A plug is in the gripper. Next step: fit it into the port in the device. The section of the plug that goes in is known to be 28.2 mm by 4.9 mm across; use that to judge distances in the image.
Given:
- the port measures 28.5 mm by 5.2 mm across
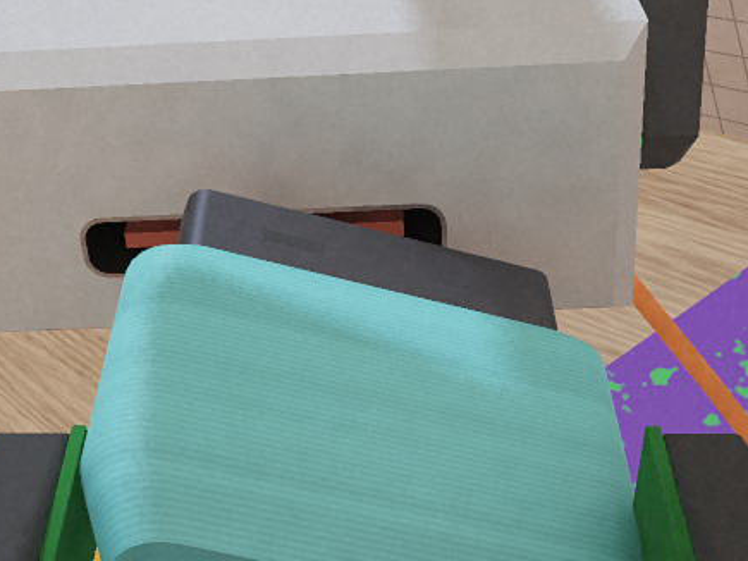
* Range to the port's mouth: 9.6 cm
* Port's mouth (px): (263, 241)
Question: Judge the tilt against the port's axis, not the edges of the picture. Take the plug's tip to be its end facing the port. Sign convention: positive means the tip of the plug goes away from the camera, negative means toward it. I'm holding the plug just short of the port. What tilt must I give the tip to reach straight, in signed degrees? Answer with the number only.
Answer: 4
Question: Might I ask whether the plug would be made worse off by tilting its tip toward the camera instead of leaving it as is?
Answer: Yes
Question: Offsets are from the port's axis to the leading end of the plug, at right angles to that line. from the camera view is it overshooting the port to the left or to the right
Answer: to the right
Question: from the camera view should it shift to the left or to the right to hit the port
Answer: to the left
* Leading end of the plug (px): (367, 251)
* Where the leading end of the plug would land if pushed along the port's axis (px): (366, 211)
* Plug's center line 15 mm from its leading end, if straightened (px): (370, 408)
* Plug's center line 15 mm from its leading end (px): (369, 420)
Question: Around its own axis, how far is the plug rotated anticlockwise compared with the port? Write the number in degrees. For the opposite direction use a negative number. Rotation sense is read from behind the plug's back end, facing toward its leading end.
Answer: -21
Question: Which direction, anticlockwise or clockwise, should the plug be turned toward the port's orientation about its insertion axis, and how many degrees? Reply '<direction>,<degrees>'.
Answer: anticlockwise,21
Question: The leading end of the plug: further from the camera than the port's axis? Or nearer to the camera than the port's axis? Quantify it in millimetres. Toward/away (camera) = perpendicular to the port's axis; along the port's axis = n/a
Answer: 3.3 mm nearer
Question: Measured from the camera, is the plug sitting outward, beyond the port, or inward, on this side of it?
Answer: Inward
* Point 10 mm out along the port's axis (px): (254, 331)
